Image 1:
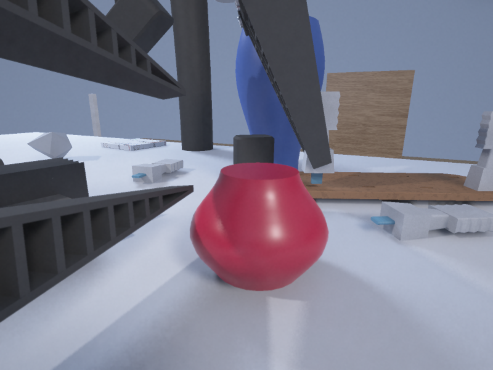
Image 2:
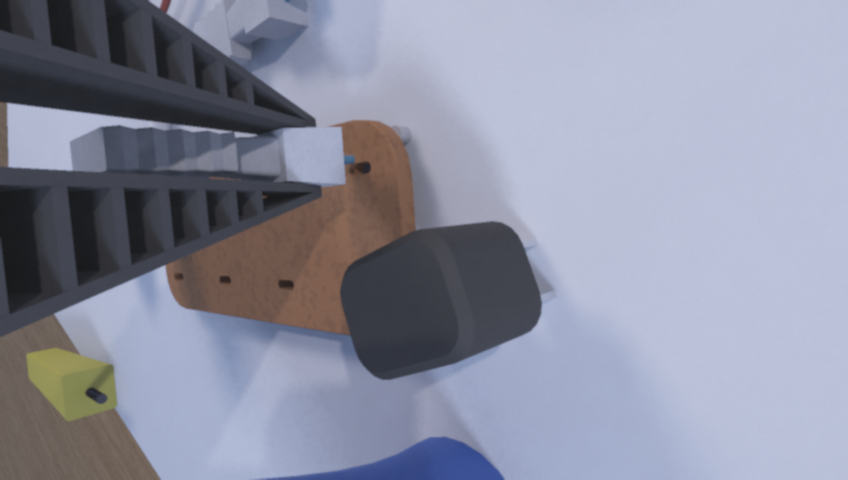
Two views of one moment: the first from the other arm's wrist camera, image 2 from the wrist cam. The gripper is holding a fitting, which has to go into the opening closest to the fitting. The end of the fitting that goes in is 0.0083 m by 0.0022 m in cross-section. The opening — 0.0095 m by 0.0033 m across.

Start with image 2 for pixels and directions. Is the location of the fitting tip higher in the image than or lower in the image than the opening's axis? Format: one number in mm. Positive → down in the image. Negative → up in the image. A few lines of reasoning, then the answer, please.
Tip at (346, 160), opening at (359, 168)
Gap along the axis ≈ 2.6 mm
Pushed straight in, it lands at (353, 161)
Its miss has a component of 7.4 px up in the image
Scale that way ≈ 3.56 px/mm
Offset = 7.4 / 3.56 = 2.1 mm
So: -2.1
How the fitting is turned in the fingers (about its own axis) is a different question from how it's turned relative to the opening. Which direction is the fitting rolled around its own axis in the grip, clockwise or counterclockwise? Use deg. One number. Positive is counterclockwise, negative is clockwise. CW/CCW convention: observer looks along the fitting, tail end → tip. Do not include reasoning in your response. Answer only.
0
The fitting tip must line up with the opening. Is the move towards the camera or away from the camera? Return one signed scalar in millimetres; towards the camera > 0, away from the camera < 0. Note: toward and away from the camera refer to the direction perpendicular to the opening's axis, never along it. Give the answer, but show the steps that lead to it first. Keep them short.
Image 2: tip at (346, 160), opening at (359, 168)
Image 1: tip at (316, 183), opening at (311, 185)
Let g be the gap along the axis, d the offset away from image 2's camera, and s the offset downward in image 2
s ≈ -2.1 mm
In image 2 it looks 3.8 mm out along the axis: 0.75 g + 0.66 d + 0.01 s = 3.8
In image 1 it looks 3.0 mm across the axis (right is positive): 1.0 d - 0.08 s = 3.0
Solving: g = 2.6 mm, d = 2.8 mm
So: +2.8
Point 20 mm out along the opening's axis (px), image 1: (313, 159)
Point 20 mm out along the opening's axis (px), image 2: (300, 167)
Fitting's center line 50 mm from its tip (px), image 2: (163, 156)
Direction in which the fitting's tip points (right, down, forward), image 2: [0.67, -0.09, 0.74]
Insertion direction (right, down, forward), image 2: [0.67, -0.09, 0.74]
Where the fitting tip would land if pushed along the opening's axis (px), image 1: (316, 186)
